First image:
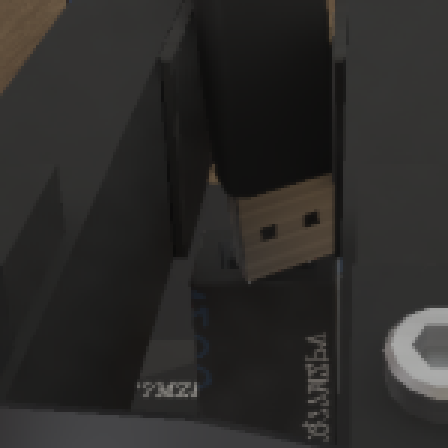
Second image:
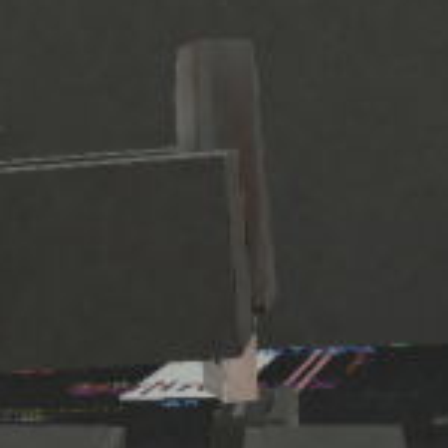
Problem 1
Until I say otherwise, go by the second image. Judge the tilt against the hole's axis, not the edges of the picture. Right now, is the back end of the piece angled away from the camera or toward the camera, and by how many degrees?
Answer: Away from the camera, 4 degrees
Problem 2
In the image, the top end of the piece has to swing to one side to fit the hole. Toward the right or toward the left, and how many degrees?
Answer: Toward the left, 3°
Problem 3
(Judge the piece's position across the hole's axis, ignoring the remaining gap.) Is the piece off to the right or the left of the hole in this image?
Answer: The left
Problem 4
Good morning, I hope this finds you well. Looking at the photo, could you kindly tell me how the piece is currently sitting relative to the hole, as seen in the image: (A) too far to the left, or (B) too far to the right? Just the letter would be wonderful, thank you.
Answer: A
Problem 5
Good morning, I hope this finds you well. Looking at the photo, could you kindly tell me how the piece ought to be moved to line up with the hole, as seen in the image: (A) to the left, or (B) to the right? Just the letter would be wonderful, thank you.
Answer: B
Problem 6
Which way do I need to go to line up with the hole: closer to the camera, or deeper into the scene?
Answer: Deeper into the scene.
